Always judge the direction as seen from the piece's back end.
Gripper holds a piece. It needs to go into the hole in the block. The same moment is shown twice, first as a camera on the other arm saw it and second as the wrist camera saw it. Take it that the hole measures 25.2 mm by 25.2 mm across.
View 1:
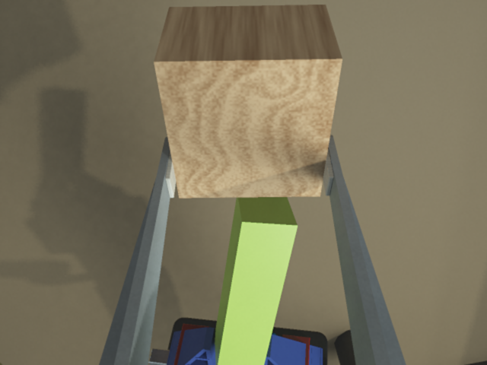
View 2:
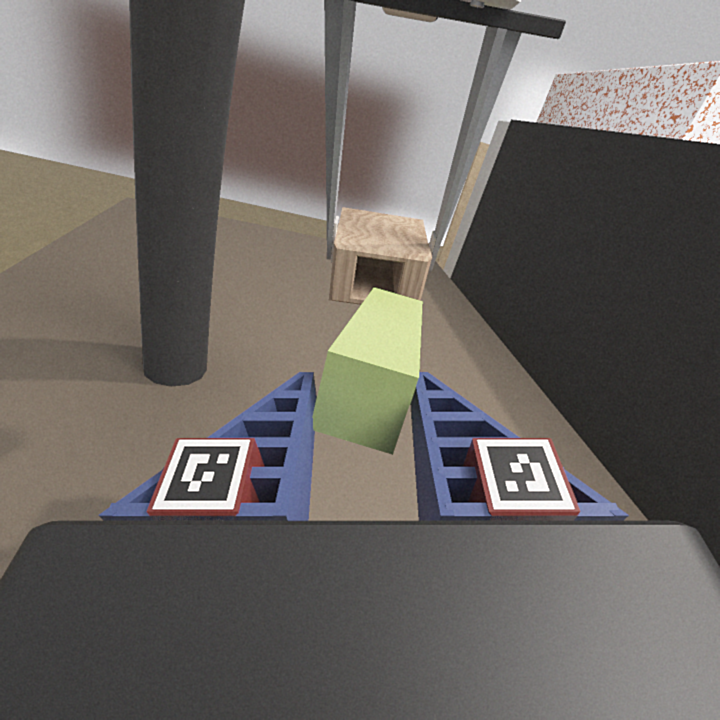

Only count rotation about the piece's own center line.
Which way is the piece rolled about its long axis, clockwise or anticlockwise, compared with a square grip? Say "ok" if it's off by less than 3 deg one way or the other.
Clockwise
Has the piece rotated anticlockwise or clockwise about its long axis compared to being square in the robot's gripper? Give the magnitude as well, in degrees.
Clockwise, 14.4 deg
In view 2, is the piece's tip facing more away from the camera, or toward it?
Away
